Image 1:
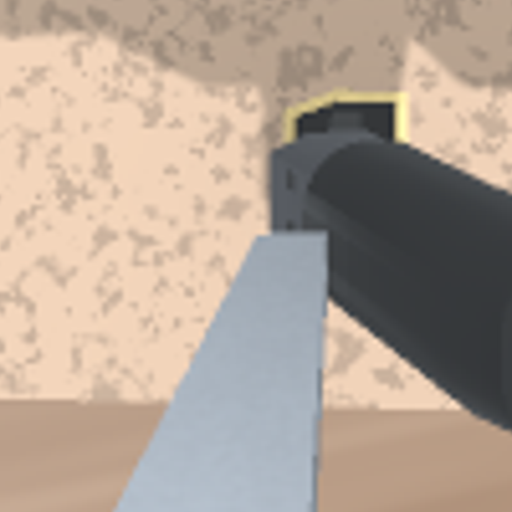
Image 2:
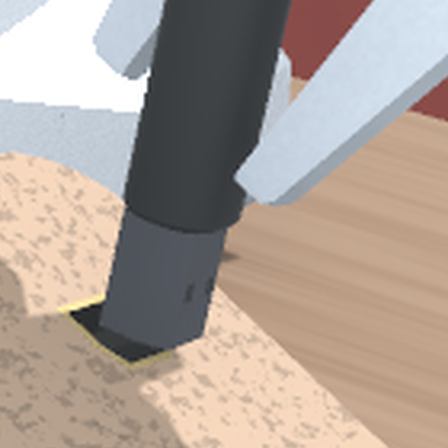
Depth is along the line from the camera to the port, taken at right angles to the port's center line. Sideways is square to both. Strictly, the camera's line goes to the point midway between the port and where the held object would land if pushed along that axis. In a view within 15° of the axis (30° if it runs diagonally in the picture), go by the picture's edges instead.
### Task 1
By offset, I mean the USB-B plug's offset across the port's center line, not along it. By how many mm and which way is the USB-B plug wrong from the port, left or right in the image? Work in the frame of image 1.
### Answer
2.2 mm left

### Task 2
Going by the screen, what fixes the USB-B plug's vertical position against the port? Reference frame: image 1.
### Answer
Bring it higher

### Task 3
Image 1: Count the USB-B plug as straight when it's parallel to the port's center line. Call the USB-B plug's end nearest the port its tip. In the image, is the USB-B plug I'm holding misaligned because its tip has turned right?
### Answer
No
